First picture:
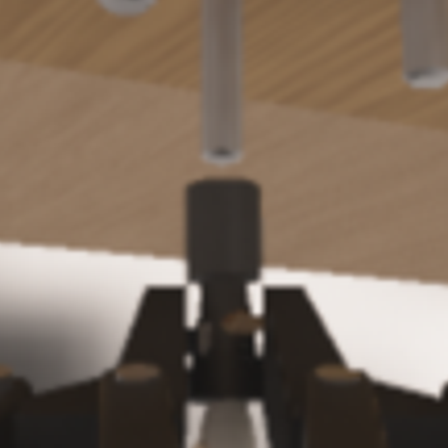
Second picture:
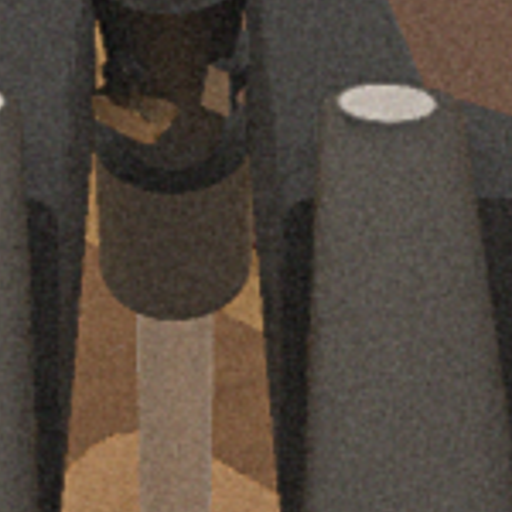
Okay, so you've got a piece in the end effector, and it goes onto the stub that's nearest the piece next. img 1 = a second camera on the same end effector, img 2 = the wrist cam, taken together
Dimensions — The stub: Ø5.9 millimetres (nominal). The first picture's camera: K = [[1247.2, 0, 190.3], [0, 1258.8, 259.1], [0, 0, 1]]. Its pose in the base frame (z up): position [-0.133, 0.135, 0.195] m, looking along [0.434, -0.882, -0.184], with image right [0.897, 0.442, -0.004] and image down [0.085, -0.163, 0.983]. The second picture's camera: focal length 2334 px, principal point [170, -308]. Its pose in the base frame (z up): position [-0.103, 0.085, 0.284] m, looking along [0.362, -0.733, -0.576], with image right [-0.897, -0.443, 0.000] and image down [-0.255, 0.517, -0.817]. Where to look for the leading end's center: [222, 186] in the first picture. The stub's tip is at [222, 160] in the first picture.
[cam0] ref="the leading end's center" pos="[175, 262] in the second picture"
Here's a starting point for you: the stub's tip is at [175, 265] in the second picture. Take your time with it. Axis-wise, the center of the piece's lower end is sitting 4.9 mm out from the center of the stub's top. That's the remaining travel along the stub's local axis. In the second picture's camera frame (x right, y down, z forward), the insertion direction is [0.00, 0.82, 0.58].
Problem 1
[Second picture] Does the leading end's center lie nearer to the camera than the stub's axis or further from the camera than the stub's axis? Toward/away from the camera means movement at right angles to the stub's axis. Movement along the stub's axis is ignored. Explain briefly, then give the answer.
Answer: The second picture: leading end at [175, 262], stub at [175, 265]
The first picture: leading end at [222, 186], stub at [222, 160]
Let g be the gap along the axis, d the offset away from the second picture's camera, and s the offset to the right in the second picture
s ≈ 0.0 mm
In the second picture it looks 0.2 mm out along the axis: 0.66 g + 0.75 d = 0.2
In the first picture it looks 3.7 mm out along the axis: 0.97 g + 0.26 d - 0.01 s = 3.7
Solving: g = 4.9 mm, d = -4.0 mm
=> Nearer

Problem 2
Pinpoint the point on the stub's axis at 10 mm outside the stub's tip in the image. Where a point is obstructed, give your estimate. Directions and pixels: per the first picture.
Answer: [222, 228]

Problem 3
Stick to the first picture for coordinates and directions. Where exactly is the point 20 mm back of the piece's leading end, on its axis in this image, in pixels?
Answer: [225, 327]

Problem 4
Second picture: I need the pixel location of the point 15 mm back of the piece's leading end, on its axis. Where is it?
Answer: [172, 118]

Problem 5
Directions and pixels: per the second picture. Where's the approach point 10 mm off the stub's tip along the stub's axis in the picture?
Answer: [175, 173]

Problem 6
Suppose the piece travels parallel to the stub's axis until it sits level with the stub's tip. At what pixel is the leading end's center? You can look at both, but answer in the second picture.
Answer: [175, 307]

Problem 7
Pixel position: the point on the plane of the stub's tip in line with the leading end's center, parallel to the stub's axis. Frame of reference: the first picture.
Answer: [222, 153]
